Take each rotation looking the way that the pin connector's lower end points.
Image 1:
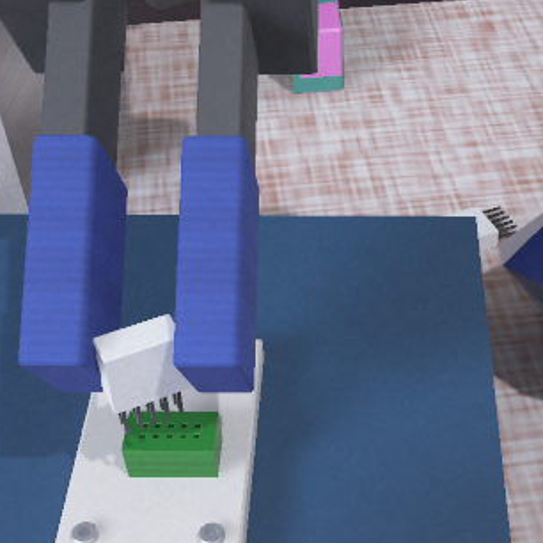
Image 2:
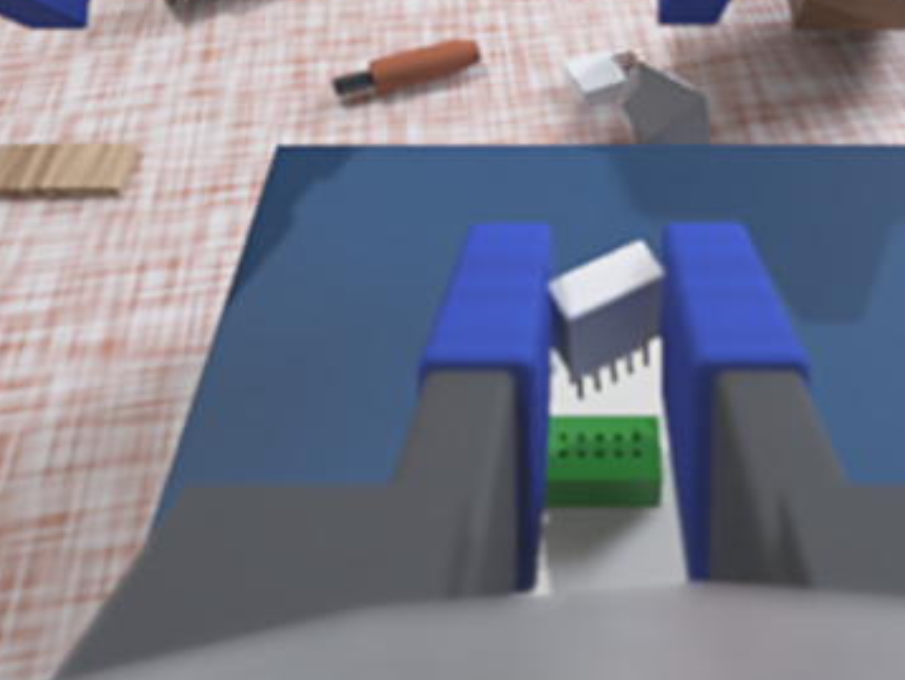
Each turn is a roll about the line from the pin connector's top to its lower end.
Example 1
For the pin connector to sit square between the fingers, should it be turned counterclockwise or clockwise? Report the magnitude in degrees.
29° clockwise
